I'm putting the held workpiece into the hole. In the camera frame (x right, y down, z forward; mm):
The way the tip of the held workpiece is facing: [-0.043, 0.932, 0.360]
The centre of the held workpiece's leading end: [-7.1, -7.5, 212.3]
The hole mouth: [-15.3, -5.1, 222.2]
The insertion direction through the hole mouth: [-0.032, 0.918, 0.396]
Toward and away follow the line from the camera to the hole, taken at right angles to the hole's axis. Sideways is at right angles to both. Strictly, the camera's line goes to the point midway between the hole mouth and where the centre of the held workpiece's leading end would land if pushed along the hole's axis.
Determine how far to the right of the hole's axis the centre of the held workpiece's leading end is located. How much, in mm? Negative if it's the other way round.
7.7
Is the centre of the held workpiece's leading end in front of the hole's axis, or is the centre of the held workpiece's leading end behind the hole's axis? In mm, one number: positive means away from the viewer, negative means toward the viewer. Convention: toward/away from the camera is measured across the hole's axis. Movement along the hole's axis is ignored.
-8.5
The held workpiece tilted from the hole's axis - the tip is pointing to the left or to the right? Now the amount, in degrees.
0.7 deg left
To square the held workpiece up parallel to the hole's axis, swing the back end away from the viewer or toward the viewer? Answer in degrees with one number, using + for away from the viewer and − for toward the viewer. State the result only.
-2.2
